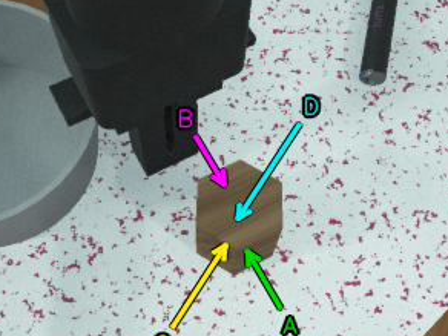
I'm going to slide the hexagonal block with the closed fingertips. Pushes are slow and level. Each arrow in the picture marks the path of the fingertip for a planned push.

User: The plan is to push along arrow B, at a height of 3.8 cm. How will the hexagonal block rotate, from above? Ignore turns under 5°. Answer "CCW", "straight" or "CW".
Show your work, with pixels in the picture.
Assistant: The push goes from (195, 136) to (224, 184).
In the picture, it goes mostly down.
The center of mass is at (236, 219). Projected to the push's height, it's at (238, 207).
The push's line passes through the center of mass.
Pushing down, through the center of mass, slides it with almost no turn.
Answer: straight
